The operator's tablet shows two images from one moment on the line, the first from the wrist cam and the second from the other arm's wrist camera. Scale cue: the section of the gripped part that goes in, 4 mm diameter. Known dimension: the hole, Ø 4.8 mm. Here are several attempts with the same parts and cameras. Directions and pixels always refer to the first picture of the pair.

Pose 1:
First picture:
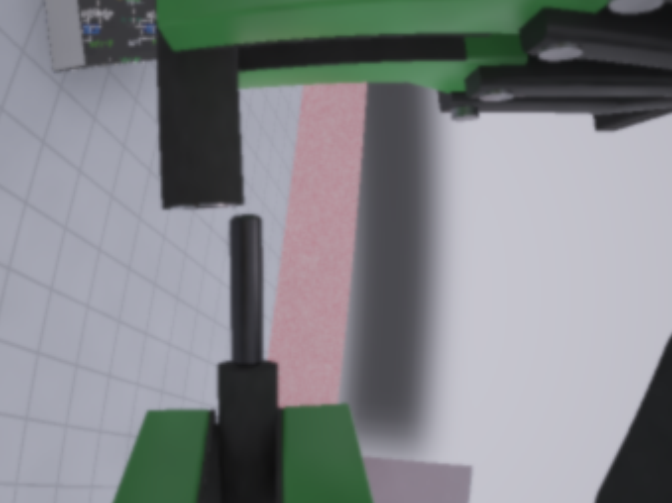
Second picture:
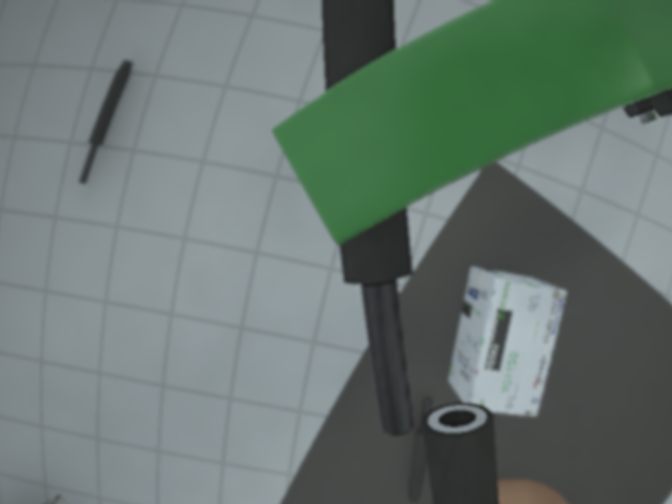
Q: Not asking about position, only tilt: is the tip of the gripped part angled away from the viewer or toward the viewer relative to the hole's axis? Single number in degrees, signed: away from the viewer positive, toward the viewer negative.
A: -1

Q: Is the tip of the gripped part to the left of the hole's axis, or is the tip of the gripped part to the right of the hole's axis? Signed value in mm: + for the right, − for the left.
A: 5

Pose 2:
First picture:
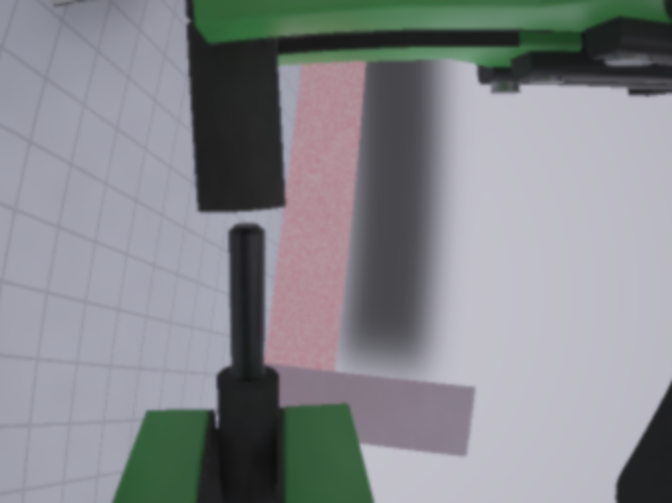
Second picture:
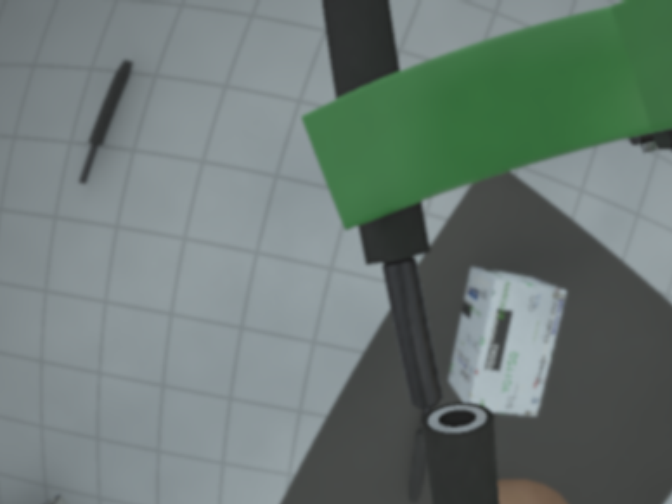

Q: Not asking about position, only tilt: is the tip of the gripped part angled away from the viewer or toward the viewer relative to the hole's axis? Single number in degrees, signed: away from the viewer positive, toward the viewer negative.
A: -6

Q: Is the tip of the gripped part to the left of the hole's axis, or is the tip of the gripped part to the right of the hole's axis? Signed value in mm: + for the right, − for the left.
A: 0
